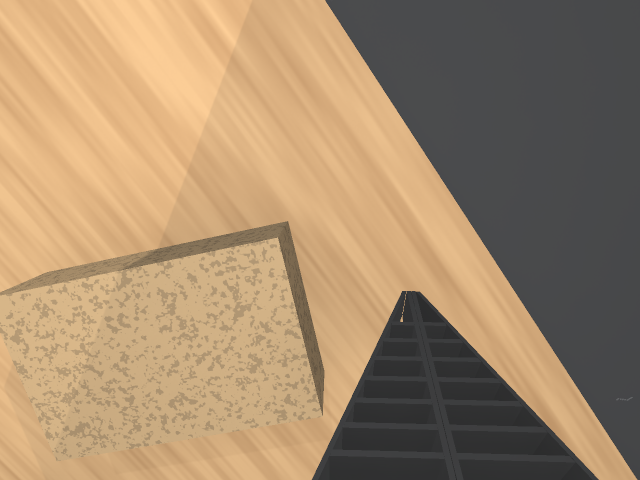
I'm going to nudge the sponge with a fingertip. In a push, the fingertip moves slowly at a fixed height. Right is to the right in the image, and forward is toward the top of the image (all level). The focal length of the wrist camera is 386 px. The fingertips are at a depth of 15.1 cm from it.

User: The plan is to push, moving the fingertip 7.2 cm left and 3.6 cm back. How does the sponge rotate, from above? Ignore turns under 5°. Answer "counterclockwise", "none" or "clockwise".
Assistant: clockwise
